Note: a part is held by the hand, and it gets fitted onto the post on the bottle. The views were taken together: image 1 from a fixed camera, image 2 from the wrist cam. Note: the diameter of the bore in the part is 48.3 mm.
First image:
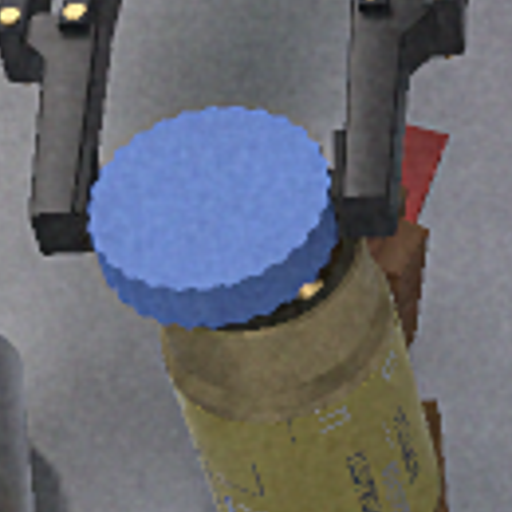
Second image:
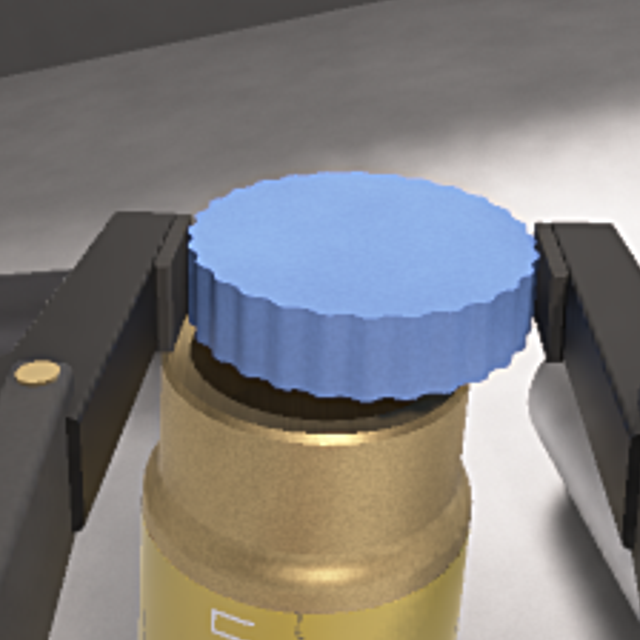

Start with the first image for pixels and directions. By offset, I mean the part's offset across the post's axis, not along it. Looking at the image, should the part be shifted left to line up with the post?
No

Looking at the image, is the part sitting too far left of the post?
Yes

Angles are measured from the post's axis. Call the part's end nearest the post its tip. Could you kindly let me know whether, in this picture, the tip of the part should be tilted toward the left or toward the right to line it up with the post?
The tip should be tilted toward the right.

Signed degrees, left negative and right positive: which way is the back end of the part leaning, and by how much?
+2°
